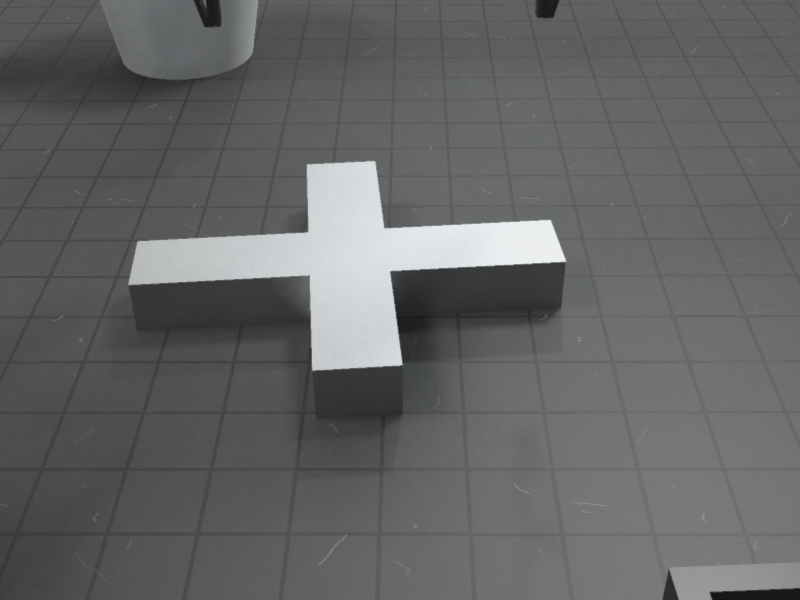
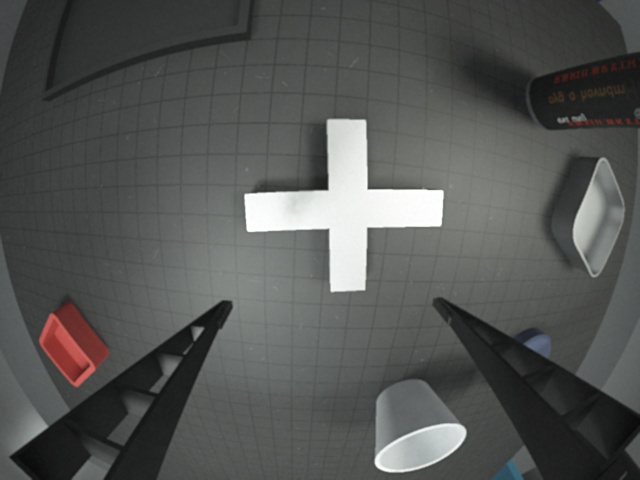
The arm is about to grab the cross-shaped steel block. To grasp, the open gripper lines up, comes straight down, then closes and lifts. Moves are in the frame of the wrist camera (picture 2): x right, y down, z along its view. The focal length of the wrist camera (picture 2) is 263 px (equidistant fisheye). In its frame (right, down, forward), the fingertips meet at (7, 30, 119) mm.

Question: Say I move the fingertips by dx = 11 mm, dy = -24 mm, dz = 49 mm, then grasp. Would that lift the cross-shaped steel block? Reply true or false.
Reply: false
